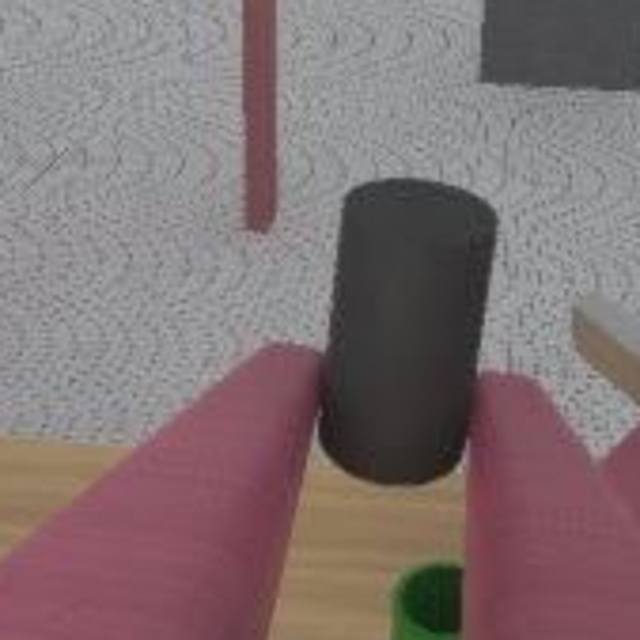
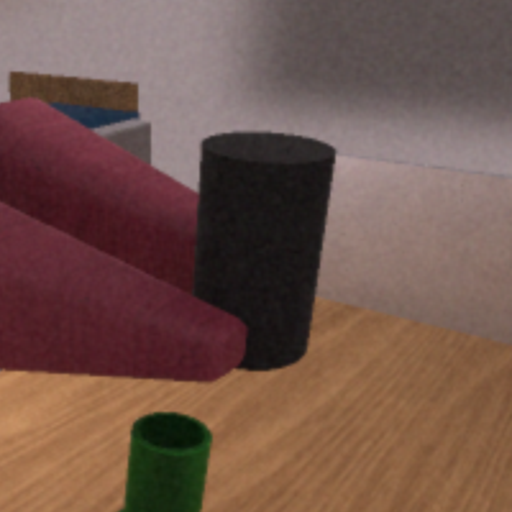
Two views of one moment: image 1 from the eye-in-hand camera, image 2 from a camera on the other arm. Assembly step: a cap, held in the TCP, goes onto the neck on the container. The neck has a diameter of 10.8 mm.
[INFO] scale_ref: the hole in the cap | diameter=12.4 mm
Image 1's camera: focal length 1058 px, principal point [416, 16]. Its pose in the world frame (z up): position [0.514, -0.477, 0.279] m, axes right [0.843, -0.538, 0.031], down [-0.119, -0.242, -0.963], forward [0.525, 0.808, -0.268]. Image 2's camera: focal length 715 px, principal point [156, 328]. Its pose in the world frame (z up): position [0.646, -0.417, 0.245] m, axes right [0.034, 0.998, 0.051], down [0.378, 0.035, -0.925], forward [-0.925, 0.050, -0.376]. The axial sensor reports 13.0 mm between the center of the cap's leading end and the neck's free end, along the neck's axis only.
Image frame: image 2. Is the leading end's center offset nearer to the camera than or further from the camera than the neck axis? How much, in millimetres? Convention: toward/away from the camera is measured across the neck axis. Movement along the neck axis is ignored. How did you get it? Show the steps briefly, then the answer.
Image 2: leading end at [248, 342], neck at [171, 431]
Image 1: leading end at [391, 438], neck at [446, 598]
Let g be the gap along the axis, d the offset away from image 2's camera, and s the offset to the right in image 2
s ≈ 8.1 mm
In image 2 it looks 12.4 mm out along the axis: 0.86 g + 0.51 d - 0.03 s = 12.4
In image 1 it looks -6.0 mm across the axis (right is positive): -0.9 d - 0.43 s = -6.0
Solving: g = 13.0 mm, d = 2.8 mm
Answer: further, 2.8 mm

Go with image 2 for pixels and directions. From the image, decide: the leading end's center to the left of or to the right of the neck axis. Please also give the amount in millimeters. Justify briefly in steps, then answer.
Leading end at [248, 342], neck at [171, 431]
Gap along the axis ≈ 13.0 mm
Pushed straight on, it lands at [233, 430]
Its miss has a component of 61.1 px to the right
Scale that way ≈ 7.54 px/mm
Offset = 61.1 / 7.54 = 8.1 mm
Answer: right, 8.1 mm

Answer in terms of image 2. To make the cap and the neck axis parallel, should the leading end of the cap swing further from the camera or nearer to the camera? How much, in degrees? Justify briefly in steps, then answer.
If it were straight, the cap would be seen about 67° from end-on
It's seen about 62° from end-on
Its rear end leans 67 - 62 = 5° nearer to the camera, so its leading end points further from the camera
Answer: nearer, 5°

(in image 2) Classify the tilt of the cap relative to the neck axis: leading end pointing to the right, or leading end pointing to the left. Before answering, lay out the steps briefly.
Leading end at [248, 342]
20 mm back along its center line: [263, 188]
If it were straight, that would be at [273, 186]
The difference has a component of 9.8 px to the left
At about 8.71 px/mm, that's 9.8 / 8.71 = 1.1 mm
Its rear end leans asin(1.1 / 20) = 3° that way, so its leading end points to the right
Answer: right
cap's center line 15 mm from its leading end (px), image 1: [408, 303]
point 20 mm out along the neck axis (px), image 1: [451, 414]
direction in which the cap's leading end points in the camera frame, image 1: [-0.12, 0.96, 0.24]
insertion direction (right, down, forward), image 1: [-0.02, 0.97, 0.22]
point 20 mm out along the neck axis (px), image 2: [189, 288]
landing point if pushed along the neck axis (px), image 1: [390, 550]
